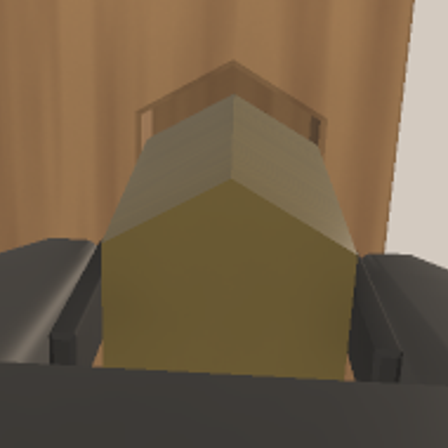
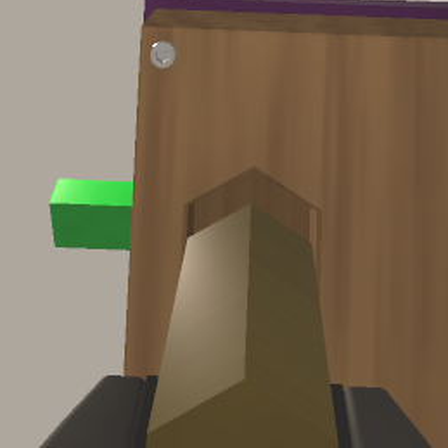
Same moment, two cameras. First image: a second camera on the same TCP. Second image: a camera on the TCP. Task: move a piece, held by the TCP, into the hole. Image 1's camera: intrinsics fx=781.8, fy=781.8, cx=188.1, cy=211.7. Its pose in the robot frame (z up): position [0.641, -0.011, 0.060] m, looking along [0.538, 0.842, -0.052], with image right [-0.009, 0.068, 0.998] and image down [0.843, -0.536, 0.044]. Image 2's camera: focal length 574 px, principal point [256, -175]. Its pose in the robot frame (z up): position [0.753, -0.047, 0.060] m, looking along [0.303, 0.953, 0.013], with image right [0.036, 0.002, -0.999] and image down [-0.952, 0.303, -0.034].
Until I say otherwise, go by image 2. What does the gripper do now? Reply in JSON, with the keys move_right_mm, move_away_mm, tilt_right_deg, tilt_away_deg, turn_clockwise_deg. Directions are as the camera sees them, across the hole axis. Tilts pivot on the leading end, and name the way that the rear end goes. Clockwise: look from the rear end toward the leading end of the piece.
{"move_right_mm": 0.4, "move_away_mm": 0.4, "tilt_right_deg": 0, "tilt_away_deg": 0, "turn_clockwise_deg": 0}
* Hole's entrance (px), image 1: [228, 168]
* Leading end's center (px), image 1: [229, 189]
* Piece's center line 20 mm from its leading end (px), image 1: [228, 238]
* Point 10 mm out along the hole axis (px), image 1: [227, 187]
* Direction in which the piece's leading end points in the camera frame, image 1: [0.06, -0.34, 0.94]
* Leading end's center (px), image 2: [248, 278]
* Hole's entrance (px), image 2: [251, 250]
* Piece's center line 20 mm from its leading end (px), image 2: [245, 362]
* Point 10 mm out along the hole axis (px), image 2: [250, 283]
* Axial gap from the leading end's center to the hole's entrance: 9 mm
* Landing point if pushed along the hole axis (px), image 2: [249, 248]
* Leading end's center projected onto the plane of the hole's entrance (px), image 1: [230, 171]
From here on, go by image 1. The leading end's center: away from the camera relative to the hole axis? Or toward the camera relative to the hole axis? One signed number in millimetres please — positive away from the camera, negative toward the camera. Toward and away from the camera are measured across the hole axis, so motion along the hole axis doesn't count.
0
